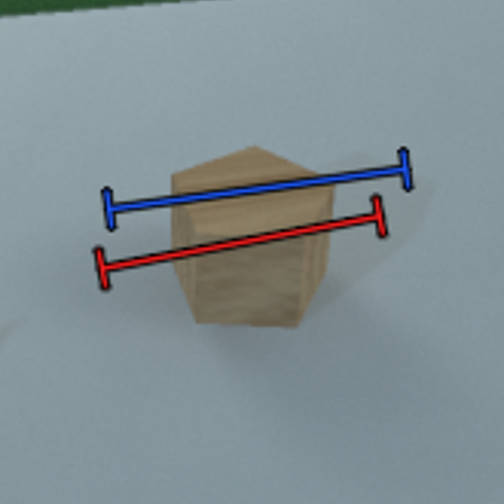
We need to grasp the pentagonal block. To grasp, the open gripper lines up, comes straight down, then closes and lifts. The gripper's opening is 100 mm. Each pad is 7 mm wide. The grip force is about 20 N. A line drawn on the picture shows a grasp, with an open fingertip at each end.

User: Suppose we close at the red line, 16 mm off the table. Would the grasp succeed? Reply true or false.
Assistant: true
